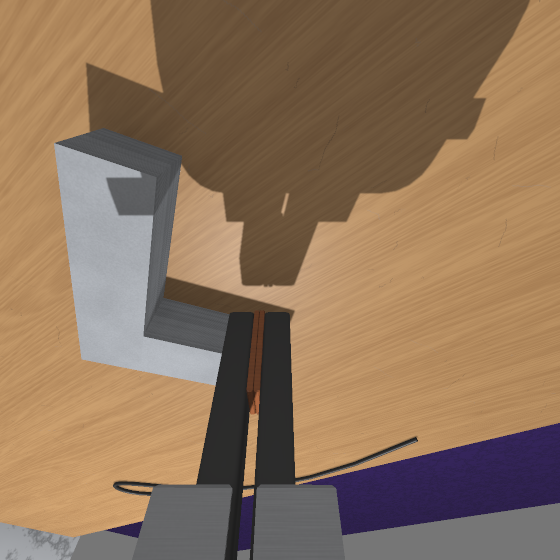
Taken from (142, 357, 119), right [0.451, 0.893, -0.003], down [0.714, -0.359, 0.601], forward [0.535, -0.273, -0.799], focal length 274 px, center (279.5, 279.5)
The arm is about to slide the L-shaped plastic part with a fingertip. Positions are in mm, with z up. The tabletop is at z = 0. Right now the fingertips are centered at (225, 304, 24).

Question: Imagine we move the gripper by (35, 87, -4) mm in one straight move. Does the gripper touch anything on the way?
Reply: No.

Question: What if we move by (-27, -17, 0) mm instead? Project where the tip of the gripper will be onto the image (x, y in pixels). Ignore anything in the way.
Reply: (200, 297)

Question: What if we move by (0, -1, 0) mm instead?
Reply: (259, 323)

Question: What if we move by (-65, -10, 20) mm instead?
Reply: (128, 248)

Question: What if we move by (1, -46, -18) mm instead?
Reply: (195, 326)

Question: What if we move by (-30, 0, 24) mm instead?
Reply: (216, 319)

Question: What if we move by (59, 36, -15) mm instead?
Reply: (359, 347)
